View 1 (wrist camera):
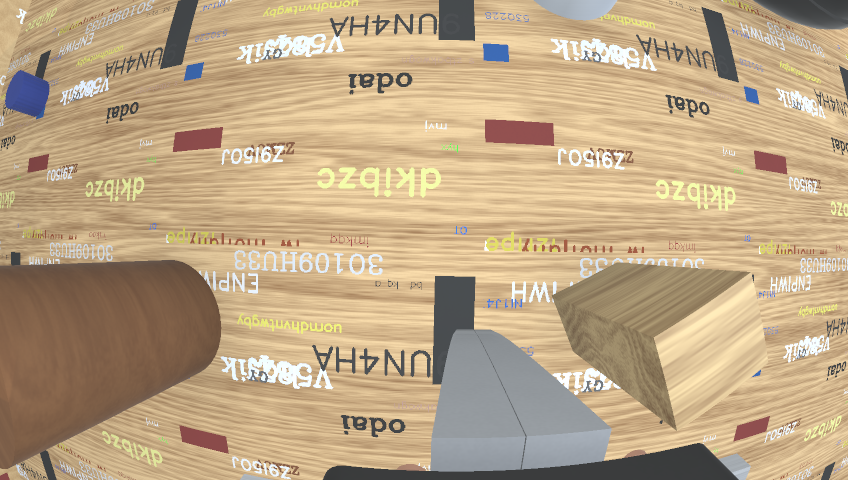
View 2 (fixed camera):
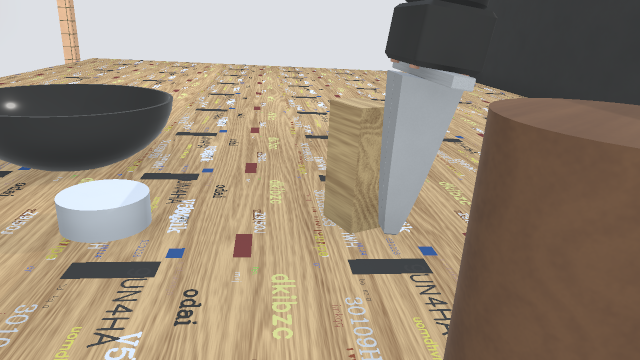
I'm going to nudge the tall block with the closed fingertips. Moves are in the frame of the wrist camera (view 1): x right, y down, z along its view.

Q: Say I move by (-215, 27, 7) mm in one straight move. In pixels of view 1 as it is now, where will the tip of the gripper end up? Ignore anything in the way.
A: (73, 353)

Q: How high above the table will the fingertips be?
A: 20 mm

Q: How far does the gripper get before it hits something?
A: About 73 mm
